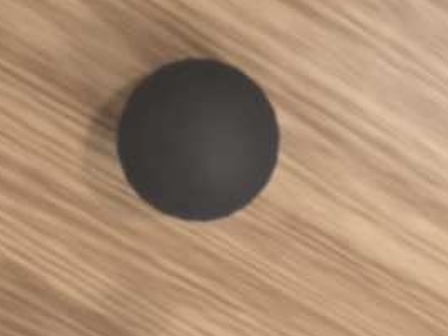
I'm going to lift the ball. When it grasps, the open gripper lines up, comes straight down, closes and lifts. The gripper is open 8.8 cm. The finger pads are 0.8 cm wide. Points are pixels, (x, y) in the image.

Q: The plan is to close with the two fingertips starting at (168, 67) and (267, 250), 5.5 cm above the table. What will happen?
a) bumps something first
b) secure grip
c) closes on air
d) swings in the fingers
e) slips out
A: e
